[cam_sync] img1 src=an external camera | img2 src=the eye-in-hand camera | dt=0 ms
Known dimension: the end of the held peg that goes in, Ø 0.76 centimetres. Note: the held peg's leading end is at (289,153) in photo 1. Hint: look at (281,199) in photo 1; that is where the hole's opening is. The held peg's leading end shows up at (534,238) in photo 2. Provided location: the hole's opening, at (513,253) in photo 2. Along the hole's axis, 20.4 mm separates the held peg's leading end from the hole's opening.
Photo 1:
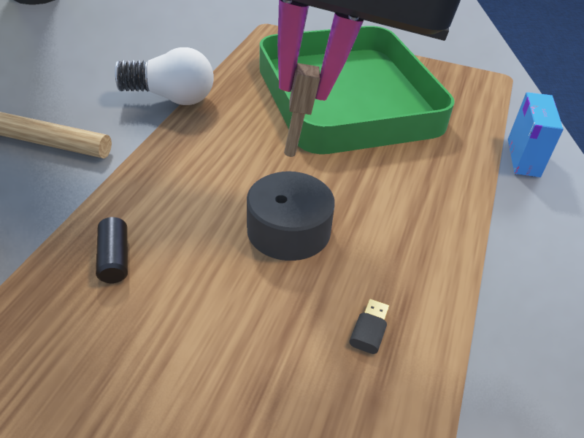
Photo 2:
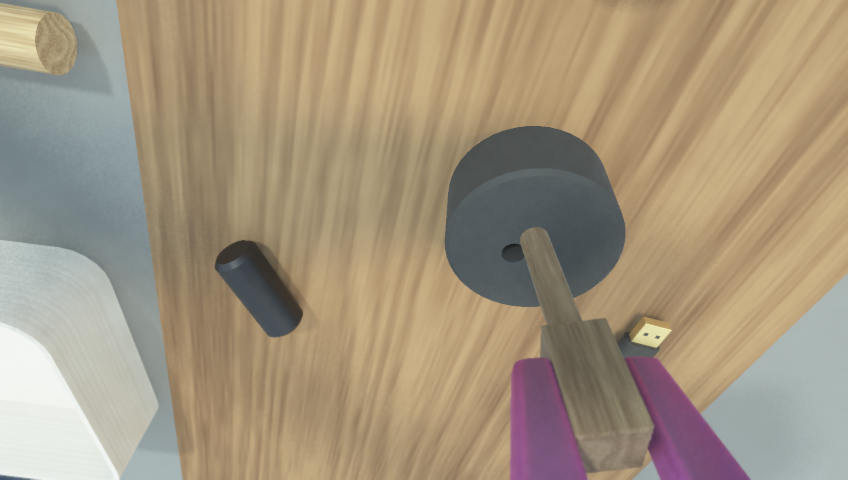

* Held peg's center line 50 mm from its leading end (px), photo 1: (304,85)
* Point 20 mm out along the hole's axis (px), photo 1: (282,175)
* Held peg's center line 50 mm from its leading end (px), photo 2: (592,402)
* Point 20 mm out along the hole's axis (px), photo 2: (517,296)
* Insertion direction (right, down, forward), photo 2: [0.08, -0.62, 0.78]
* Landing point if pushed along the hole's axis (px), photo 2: (527,195)
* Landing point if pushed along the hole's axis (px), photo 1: (288,177)
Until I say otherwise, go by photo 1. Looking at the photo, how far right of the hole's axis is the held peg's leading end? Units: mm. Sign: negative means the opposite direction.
4.1
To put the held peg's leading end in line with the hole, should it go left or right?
Left
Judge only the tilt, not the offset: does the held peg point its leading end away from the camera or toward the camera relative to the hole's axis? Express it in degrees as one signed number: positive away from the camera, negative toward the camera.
1
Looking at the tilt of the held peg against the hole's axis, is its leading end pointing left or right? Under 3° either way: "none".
Left
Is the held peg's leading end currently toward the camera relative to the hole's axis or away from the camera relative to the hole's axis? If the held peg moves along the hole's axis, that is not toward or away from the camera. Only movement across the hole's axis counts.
Away
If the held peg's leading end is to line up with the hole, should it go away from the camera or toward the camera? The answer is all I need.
Toward
